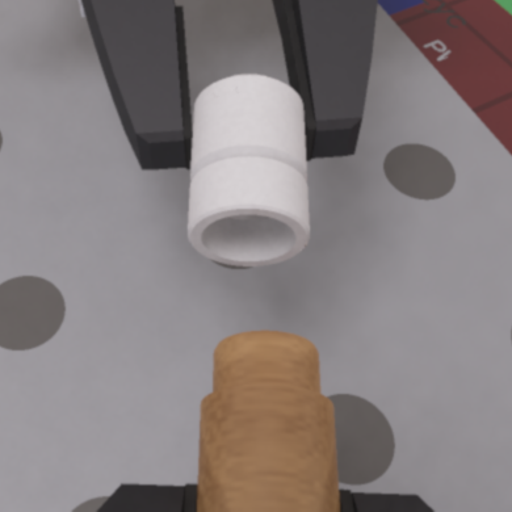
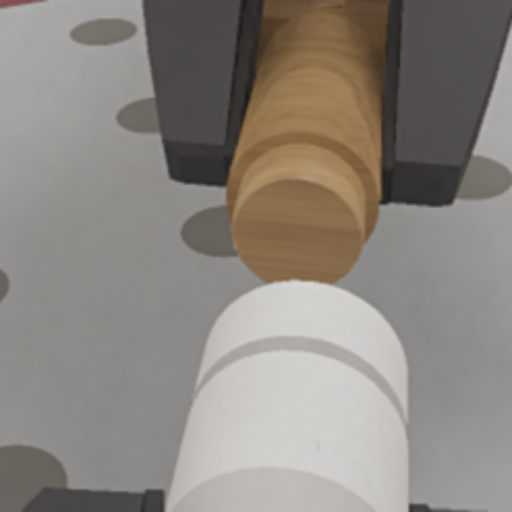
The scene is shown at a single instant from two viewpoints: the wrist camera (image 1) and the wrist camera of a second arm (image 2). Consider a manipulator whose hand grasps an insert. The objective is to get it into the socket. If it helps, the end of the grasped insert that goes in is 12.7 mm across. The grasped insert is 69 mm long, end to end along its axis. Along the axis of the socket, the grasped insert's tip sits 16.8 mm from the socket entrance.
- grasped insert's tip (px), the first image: (265, 350)
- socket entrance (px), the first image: (248, 239)
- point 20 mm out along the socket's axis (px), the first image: (248, 382)
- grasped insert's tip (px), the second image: (296, 236)
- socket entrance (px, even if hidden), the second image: (305, 367)
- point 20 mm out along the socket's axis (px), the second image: (319, 243)
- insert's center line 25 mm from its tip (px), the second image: (313, 125)
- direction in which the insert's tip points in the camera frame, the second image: [-0.15, 0.29, -0.94]
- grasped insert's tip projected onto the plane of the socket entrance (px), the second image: (281, 339)
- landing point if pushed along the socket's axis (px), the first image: (264, 230)
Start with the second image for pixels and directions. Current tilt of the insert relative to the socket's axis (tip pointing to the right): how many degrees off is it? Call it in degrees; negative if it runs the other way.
0
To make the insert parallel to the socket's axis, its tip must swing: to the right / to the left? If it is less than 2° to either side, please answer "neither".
neither
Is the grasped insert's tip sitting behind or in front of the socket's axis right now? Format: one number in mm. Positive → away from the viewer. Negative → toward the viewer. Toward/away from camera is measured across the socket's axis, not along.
-2.3
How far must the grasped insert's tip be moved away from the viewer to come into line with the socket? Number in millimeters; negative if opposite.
2.3
